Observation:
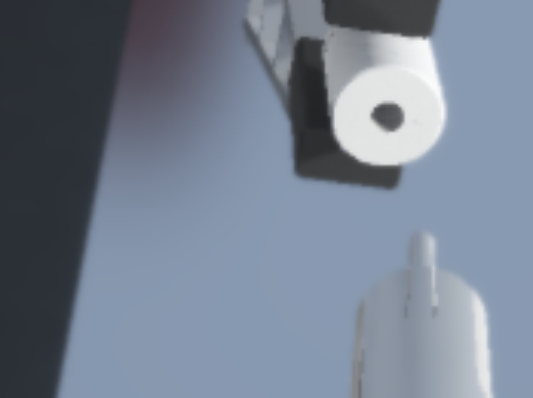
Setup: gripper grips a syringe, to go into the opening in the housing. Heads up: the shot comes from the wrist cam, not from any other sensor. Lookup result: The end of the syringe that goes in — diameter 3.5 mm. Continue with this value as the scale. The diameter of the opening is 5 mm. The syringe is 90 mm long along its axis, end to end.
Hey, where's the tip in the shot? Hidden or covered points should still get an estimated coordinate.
(421, 240)

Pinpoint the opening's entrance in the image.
(387, 117)

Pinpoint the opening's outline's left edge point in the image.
(370, 120)

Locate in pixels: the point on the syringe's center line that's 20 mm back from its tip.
(420, 319)

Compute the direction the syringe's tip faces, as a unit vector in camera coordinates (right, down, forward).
[-0.03, -0.37, 0.93]

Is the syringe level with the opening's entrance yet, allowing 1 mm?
no

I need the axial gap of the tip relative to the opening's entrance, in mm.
42.3 mm

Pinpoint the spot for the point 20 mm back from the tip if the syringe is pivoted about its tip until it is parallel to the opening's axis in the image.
(438, 333)

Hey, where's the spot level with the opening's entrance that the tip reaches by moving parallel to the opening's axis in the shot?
(393, 87)

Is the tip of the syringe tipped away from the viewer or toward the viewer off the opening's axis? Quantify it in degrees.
away, 6°

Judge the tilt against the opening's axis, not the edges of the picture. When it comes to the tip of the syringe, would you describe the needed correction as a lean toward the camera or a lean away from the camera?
Toward

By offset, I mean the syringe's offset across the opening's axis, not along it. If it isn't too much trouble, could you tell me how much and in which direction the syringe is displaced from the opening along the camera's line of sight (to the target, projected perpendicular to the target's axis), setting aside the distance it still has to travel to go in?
4.5 mm toward the camera

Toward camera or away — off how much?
4.5 mm toward the camera.

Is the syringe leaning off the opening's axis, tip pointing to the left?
no
